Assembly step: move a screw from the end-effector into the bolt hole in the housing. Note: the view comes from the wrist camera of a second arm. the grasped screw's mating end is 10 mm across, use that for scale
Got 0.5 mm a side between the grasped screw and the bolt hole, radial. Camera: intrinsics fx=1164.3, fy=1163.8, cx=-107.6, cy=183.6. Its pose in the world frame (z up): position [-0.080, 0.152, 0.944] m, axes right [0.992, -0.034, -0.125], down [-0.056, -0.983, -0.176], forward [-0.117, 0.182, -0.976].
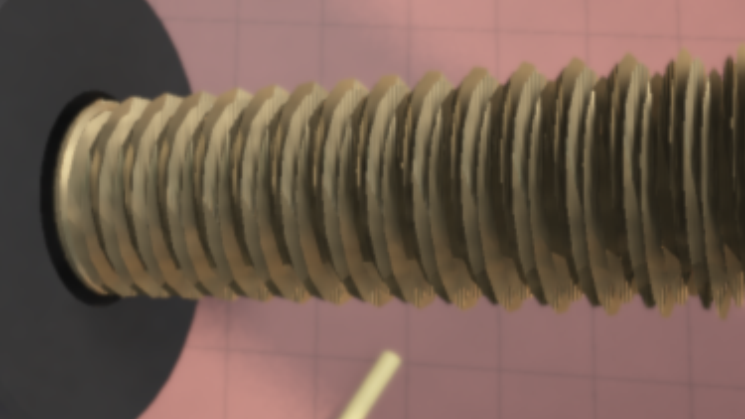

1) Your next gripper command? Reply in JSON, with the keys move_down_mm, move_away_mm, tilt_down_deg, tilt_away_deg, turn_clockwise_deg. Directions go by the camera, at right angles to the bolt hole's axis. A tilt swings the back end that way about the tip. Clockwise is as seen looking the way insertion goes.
{"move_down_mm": 0.0, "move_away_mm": 0.0, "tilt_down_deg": 0, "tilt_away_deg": 0, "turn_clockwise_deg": 0}

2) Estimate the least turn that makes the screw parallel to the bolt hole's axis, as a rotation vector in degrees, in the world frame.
[0, 0, 0]

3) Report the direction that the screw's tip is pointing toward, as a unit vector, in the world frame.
[-0.82, 0.12, -0.55]

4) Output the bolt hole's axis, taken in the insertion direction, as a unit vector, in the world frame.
[-0.82, 0.12, -0.55]

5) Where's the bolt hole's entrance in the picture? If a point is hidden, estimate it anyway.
(100, 198)

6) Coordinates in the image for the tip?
(103, 198)

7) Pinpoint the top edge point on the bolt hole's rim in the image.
(97, 90)

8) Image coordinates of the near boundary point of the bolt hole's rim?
(39, 200)

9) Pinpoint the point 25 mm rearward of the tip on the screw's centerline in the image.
(704, 182)

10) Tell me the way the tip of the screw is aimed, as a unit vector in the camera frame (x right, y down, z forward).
[-0.75, 0.03, 0.66]

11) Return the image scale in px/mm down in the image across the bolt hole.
19.8

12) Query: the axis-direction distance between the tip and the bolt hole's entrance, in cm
0.02 cm

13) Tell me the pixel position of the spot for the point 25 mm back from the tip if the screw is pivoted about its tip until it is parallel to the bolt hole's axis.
(704, 182)

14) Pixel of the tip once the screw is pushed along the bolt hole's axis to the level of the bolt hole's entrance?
(100, 198)

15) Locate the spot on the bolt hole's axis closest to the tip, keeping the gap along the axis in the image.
(103, 198)
